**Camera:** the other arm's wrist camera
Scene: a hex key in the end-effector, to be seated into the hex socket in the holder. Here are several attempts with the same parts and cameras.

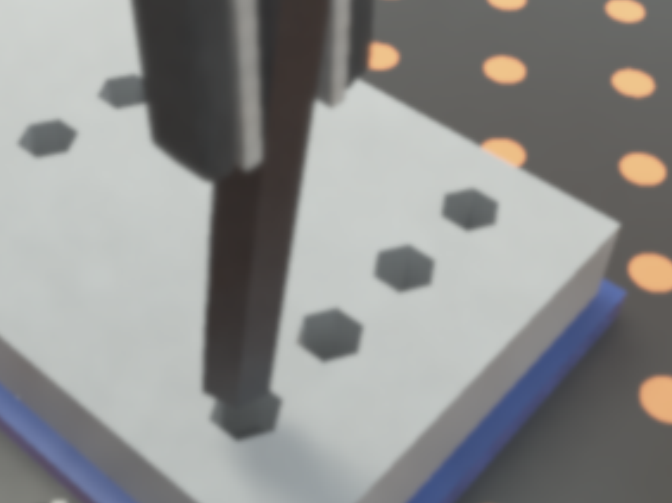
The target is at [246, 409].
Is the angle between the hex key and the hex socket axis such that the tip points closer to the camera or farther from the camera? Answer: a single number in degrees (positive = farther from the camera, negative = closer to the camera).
+4.0

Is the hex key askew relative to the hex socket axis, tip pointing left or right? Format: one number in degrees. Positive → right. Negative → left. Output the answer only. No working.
-5.5
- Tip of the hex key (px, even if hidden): [235, 378]
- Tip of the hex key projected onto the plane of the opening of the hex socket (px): [238, 421]
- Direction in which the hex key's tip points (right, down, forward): [-0.15, 0.61, 0.78]
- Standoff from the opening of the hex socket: 9 mm

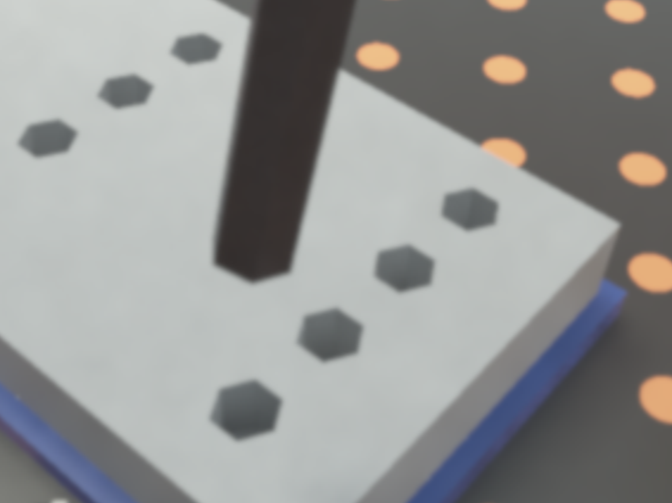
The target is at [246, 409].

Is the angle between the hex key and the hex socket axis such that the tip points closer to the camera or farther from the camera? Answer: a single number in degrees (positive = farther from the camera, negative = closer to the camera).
-7.1

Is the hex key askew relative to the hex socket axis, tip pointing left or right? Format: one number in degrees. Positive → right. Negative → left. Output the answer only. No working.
-11.2
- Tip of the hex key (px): [250, 258]
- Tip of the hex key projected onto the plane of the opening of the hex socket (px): [259, 422]
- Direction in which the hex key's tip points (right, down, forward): [-0.22, 0.75, 0.63]
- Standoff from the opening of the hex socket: 29 mm

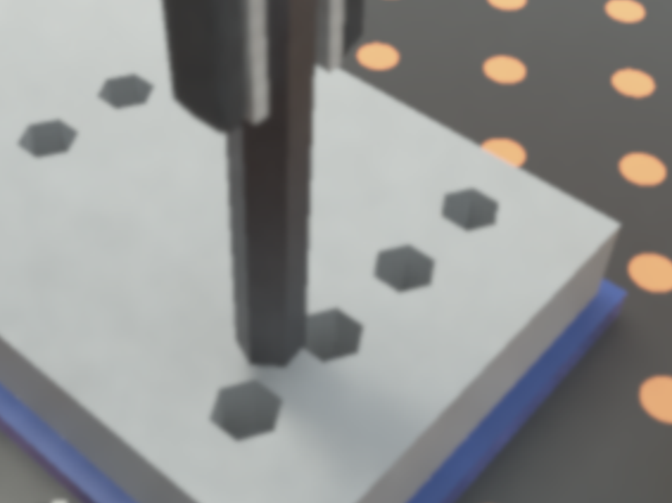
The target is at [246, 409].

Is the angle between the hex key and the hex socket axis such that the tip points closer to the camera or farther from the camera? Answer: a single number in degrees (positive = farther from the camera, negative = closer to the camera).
-0.8

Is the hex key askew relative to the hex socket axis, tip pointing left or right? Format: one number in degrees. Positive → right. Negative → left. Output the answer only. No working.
-0.9
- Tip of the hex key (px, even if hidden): [270, 344]
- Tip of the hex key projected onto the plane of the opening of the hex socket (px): [271, 357]
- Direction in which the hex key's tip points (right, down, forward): [-0.06, 0.67, 0.74]
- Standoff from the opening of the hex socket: 3 mm

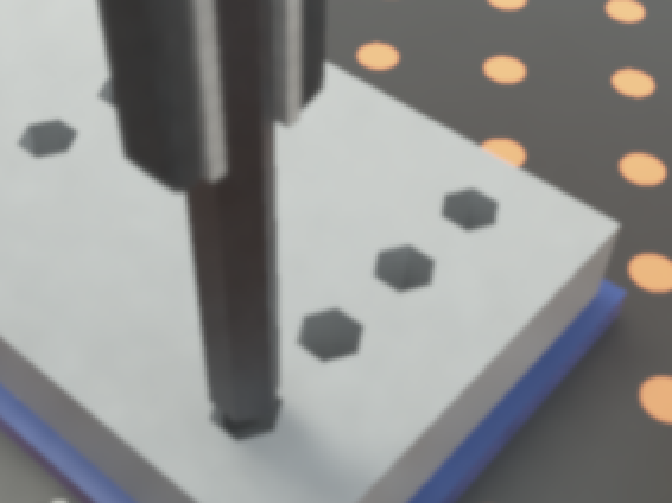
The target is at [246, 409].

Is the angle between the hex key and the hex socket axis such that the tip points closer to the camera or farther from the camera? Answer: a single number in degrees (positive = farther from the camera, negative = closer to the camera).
0.0

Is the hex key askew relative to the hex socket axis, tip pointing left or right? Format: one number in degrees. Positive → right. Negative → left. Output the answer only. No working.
0.0
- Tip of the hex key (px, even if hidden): [245, 394]
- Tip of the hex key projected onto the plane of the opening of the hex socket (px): [246, 409]
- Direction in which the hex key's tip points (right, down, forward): [-0.04, 0.66, 0.75]
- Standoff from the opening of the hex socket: 3 mm
